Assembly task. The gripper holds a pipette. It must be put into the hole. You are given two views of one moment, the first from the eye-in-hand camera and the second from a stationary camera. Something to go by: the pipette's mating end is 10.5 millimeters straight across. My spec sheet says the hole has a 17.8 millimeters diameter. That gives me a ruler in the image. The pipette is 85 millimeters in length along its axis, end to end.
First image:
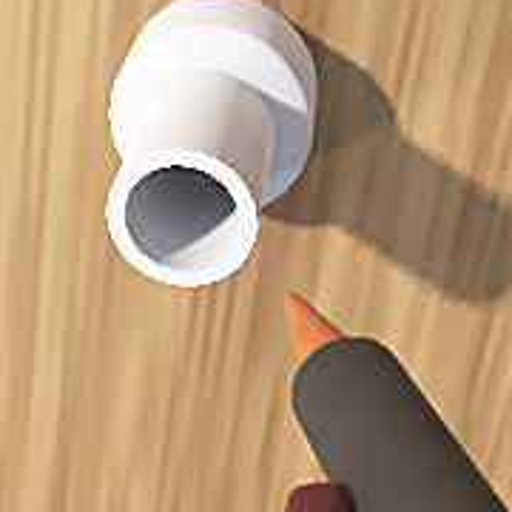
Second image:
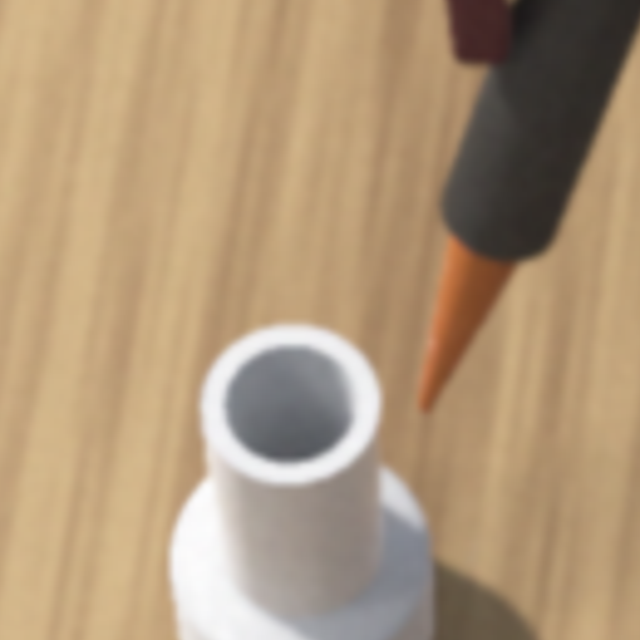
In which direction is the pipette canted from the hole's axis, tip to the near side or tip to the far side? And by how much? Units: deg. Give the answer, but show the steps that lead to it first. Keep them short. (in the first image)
Tip at [291, 298]
50 mm back along its center line: [377, 437]
If it were straight, that would be at [264, 495]
The difference has a component of 68.8 px to the near side
At about 6.93 px/mm, that's 68.8 / 6.93 = 9.9 mm
Its tail end leans asin(9.9 / 50) = 11° that way, so its tip points to the far side
Answer: far side, 11°
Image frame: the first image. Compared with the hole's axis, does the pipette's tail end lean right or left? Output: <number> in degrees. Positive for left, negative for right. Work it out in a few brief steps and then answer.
Tip at [291, 298]
50 mm back along its center line: [377, 437]
If it were straight, that would be at [264, 495]
The difference has a component of 95.0 px right
At about 8.39 px/mm, that's 95.0 / 8.39 = 11.3 mm
Its tail end leans asin(11.3 / 50) = 13° that way, so its tip points left
Answer: -13
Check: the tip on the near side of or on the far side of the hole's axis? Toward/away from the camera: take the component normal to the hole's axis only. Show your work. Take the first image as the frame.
The first image: tip at [291, 298], hole at [182, 219]
The second image: tip at [424, 406], hole at [290, 404]
Let g be the gap along the axis, d the offset away from the first image's camera, and s the offset to the right in the first image
s ≈ 18.6 mm
In the first image it looks 6.2 mm out along the axis: 0.44 g + 0.89 d - 0.09 s = 6.2
In the second image it looks -1.6 mm out along the axis: 0.51 g - 0.83 d - 0.22 s = -1.6
Solving: g = 10.7 mm, d = 3.6 mm
Answer: far side
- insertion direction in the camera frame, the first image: [-0.01, -0.53, 0.85]
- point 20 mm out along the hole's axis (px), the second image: [284, 320]
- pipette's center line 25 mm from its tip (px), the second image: [475, 274]
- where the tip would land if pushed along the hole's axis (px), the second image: [425, 449]
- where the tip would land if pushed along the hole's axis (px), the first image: [295, 266]
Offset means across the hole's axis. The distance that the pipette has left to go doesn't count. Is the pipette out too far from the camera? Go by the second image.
No
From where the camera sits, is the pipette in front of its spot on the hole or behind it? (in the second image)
in front
